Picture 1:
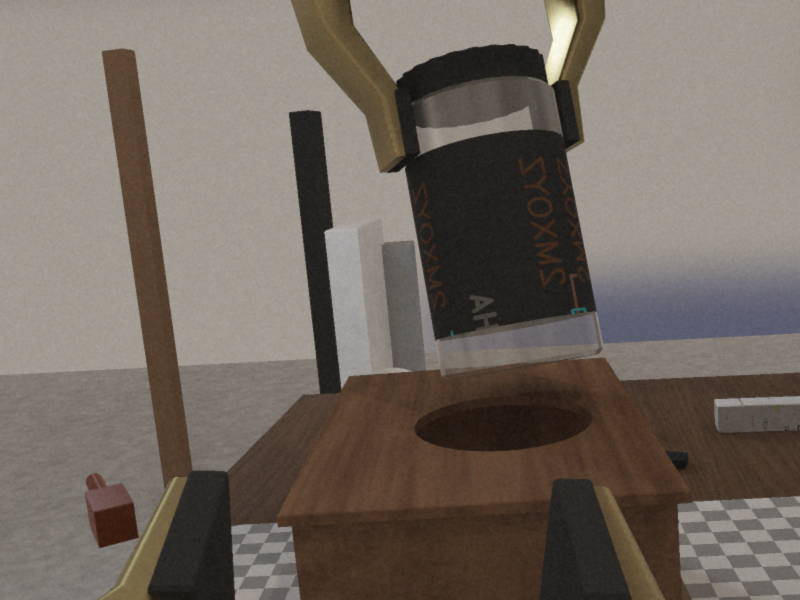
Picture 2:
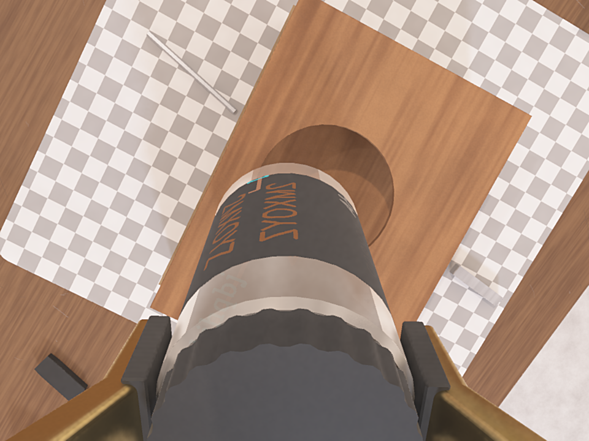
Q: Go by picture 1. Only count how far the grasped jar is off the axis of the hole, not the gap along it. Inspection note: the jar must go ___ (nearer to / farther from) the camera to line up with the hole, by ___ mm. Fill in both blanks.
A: Nearer to, 21 mm
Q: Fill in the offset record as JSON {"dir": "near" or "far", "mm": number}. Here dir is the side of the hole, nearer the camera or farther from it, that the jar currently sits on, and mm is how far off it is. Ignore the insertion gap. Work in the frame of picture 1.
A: {"dir": "far", "mm": 21}
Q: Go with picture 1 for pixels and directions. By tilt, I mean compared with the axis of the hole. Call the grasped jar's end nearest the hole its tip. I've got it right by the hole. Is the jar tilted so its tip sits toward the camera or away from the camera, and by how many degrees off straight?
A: Tip toward the camera, 14°
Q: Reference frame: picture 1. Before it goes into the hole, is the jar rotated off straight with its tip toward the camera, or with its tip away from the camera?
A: It's rotated with its tip toward the camera.
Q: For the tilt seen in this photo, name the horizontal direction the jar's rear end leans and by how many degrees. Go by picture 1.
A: Left, 6°
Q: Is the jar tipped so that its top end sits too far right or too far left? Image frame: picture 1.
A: left
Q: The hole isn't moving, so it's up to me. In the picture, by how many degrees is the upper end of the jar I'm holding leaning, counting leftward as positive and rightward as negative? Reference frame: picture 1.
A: 6°
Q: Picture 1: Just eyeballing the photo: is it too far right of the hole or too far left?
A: It's too far right.
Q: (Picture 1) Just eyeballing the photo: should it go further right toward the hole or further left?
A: It should go further left.
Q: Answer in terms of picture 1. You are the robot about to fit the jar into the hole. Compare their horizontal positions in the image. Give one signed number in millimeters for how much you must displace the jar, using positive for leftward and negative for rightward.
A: +9 mm
